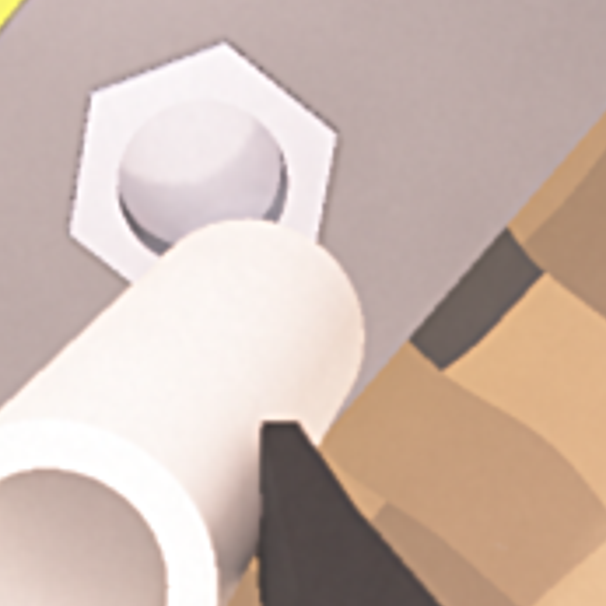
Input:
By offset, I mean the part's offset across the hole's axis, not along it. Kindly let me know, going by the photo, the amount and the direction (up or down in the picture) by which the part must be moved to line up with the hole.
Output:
Down, 2.3 mm

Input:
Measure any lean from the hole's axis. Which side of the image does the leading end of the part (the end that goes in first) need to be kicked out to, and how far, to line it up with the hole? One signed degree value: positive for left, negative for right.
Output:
15°

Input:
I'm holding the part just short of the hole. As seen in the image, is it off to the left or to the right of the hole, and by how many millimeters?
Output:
To the right, 0.7 mm
